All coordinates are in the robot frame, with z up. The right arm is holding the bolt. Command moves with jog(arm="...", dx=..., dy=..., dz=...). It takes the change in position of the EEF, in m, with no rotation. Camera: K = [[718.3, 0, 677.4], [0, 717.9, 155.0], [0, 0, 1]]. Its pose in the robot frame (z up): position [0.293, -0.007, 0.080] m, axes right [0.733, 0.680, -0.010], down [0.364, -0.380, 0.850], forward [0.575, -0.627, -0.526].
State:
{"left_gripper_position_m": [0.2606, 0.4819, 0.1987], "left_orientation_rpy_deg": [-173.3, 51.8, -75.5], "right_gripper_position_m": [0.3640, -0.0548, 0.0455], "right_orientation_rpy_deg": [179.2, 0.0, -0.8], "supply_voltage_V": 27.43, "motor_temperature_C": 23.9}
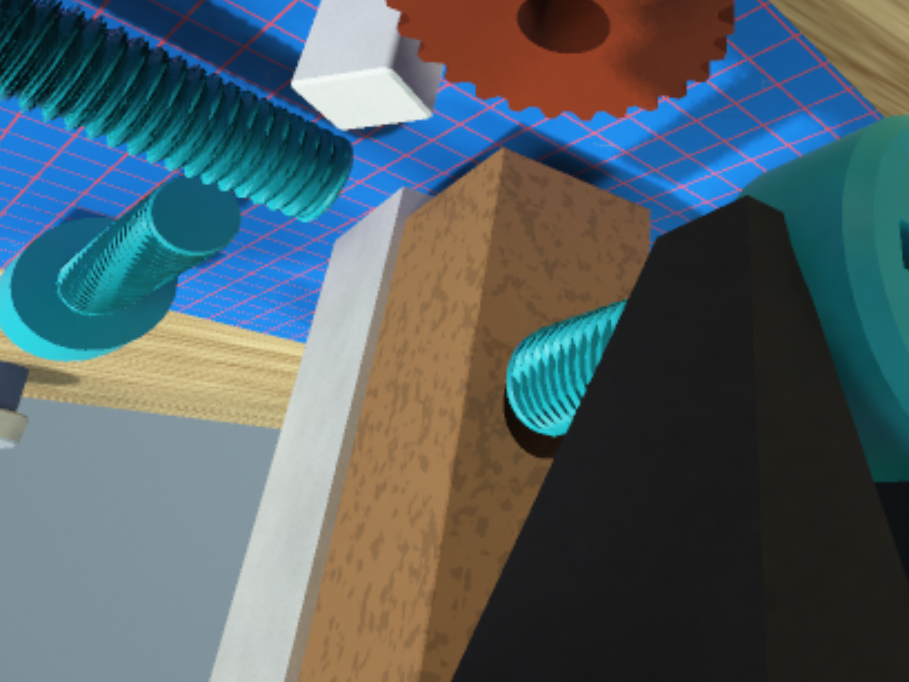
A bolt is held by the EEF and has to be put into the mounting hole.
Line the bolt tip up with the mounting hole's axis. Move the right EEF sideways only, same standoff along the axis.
jog(arm="right", dx=0.0050, dy=0.0000, dz=0.0022)
